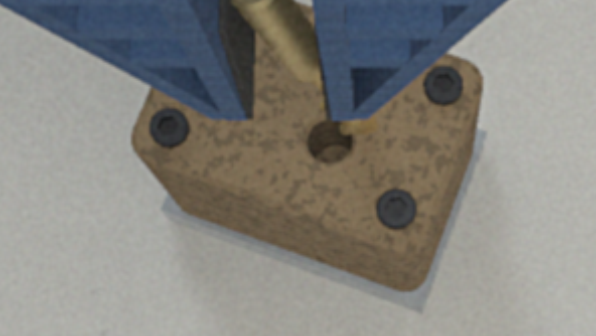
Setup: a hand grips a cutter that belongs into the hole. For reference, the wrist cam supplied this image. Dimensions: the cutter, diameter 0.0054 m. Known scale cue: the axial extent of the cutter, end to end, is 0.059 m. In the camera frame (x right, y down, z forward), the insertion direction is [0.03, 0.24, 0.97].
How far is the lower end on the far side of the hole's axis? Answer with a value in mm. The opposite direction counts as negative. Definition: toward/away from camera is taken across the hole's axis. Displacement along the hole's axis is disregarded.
+1.0

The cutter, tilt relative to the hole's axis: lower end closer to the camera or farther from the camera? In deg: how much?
0.8° farther

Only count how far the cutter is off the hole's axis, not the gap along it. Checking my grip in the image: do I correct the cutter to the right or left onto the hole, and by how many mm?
Left, 4.7 mm

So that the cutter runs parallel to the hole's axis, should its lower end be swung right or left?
Left

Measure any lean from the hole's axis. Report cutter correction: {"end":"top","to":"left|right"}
{"end":"top","to":"right"}

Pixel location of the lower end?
[359, 126]

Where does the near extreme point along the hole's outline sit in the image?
[333, 162]

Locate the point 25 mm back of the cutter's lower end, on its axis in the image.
[323, 78]

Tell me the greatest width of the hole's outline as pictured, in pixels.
46

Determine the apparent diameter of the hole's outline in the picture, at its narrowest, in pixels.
44

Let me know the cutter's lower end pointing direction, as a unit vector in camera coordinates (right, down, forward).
[0.17, 0.20, 0.97]

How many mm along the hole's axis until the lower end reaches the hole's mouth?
0.5 mm

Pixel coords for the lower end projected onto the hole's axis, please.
[329, 139]

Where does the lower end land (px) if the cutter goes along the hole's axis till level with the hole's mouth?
[360, 127]

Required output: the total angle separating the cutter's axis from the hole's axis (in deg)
8.3
